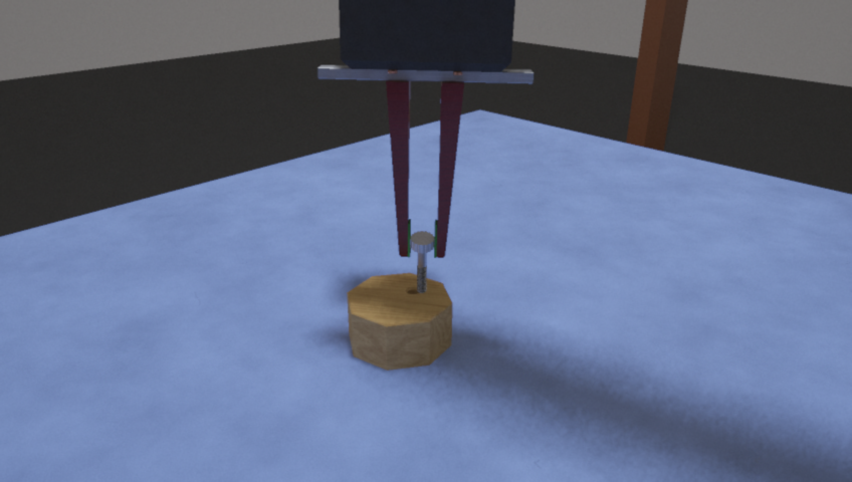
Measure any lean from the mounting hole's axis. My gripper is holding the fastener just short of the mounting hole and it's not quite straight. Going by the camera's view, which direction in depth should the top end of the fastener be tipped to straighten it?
Away from the camera
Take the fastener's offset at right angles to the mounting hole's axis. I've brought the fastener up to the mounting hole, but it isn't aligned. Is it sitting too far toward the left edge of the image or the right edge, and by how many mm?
The right edge, 5.3 mm
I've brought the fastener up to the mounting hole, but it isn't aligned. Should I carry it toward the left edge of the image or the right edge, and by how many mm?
The left edge, 5.3 mm
